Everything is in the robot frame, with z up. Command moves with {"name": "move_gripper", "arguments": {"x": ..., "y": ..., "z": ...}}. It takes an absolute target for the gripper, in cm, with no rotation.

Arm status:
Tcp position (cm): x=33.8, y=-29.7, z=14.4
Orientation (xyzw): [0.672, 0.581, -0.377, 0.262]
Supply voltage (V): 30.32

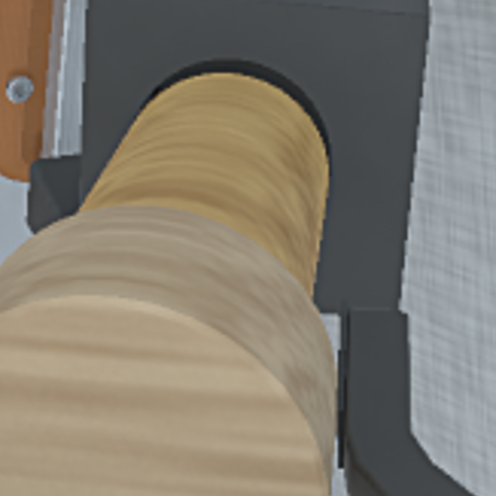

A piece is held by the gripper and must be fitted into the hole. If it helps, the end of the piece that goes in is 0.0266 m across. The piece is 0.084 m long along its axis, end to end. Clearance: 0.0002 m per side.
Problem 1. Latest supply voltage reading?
30.32 V

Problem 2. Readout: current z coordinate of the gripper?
14.4 cm
